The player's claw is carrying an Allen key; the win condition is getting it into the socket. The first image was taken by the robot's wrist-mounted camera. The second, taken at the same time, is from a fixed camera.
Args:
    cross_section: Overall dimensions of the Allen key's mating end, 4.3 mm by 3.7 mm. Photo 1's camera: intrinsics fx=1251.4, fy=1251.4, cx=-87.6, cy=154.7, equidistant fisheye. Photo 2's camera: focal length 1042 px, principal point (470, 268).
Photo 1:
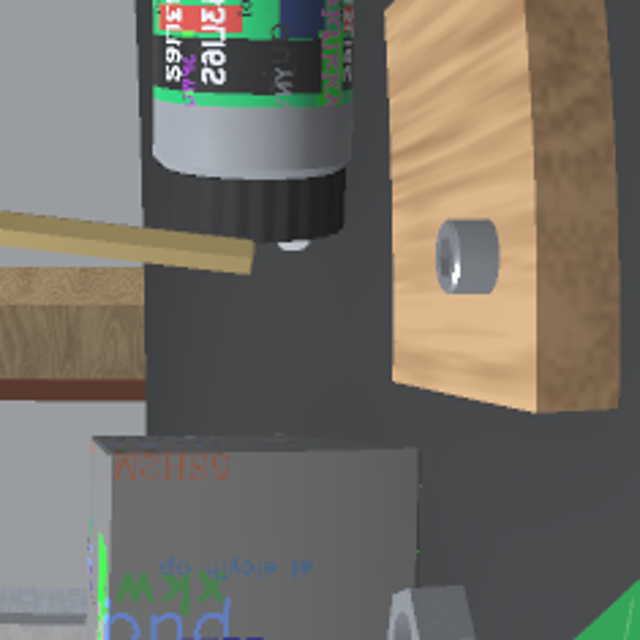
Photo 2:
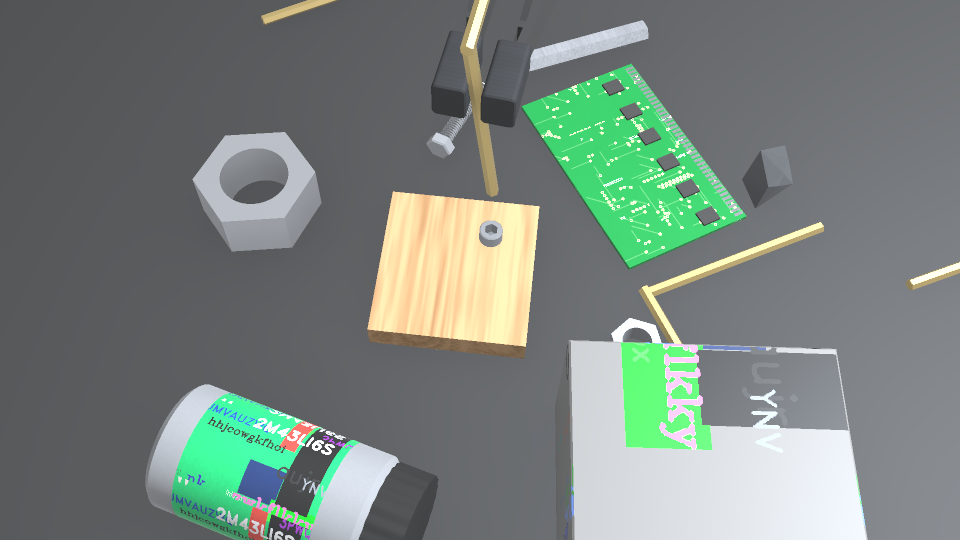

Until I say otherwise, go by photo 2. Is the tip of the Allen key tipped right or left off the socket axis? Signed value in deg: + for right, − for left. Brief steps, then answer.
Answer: Tip at (492, 192)
50 mm back along its center line: (477, 100)
If it were straight, that would be at (497, 96)
The difference has a component of 19.8 px left
At about 3.33 px/mm, that's 19.8 / 3.33 = 5.9 mm
Its rear end leans asin(5.9 / 50) = 7° that way, so its tip points right
Answer: 7
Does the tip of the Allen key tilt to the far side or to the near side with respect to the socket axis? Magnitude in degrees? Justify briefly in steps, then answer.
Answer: Tip at (492, 192)
50 mm back along its center line: (477, 100)
If it were straight, that would be at (497, 96)
The difference has a component of 3.7 px to the near side
At about 2.59 px/mm, that's 3.7 / 2.59 = 1.4 mm
Its rear end leans asin(1.4 / 50) = 2° that way, so its tip points to the far side
Answer: Far side, 2 degrees
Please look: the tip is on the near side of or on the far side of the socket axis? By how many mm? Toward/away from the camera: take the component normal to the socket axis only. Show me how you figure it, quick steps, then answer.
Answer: Photo 2: tip at (492, 192), socket at (491, 229)
Photo 1: tip at (251, 257), socket at (445, 257)
Let g be the gap along the axis, d the offset away from photo 2's camera, and s the offset to the right in photo 2
s ≈ -0.1 mm
In photo 2 it looks 12.8 mm out along the axis: 0.54 g + 0.84 d = 12.8
In photo 1 it looks 21.5 mm out along the axis: 0.95 g - 0.3 d - 0.03 s = 21.5
Solving: g = 22.8 mm, d = 0.6 mm
Answer: Far side, 0.6 mm
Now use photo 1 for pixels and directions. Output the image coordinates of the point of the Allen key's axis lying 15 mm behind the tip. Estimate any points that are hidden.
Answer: (118, 241)
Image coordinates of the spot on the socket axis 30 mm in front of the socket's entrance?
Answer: (186, 259)
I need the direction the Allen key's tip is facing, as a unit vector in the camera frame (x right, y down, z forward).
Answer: [0.98, 0.11, -0.17]
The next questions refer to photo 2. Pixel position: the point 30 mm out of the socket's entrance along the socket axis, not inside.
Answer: (493, 181)
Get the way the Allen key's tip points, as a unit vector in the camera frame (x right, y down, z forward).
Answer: [0.11, 0.49, 0.87]
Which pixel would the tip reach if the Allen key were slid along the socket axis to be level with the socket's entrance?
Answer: (490, 228)
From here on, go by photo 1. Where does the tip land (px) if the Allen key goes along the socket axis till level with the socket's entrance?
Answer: (446, 255)
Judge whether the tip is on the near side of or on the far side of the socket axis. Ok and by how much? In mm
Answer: Near side, 0.6 mm
